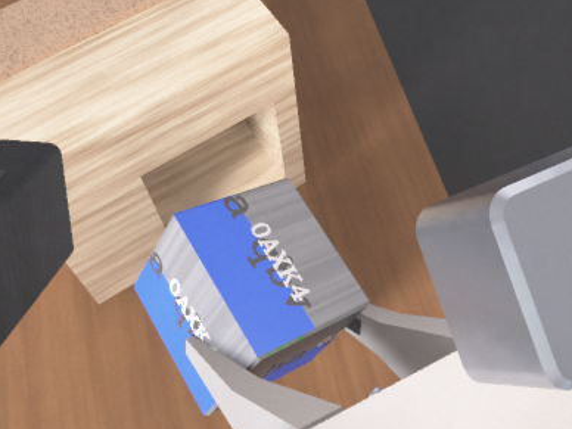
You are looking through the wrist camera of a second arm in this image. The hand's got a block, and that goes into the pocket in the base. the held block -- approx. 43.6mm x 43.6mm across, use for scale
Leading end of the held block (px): [209, 230]
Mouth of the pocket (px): [220, 176]
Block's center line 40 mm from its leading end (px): [272, 335]
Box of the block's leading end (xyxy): [135, 178, 283, 281]
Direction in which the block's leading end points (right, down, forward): [-0.53, -0.78, 0.32]
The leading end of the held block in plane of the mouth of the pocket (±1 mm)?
No
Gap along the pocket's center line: 17.7 mm
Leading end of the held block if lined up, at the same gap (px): [246, 214]
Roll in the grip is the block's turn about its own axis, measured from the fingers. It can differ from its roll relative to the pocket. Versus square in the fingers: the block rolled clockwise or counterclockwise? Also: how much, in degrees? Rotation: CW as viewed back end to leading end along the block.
0 degrees
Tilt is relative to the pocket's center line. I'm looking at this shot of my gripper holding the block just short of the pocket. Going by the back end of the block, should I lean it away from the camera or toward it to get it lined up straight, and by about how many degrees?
Toward the camera, 8°
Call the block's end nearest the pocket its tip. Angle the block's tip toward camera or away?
away
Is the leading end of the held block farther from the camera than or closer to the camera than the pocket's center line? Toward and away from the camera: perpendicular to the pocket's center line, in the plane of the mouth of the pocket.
Closer
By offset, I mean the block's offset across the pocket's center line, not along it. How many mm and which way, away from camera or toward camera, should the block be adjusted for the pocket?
5.3 mm away from the camera.
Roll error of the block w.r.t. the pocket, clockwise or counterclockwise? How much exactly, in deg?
Clockwise, 28 degrees
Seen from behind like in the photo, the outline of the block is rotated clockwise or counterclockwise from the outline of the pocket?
clockwise
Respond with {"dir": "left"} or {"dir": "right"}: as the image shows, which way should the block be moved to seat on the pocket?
{"dir": "right"}
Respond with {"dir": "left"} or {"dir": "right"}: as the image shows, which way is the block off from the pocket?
{"dir": "left"}
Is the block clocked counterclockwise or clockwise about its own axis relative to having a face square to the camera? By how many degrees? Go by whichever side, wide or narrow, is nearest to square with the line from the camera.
Clockwise, 33 degrees
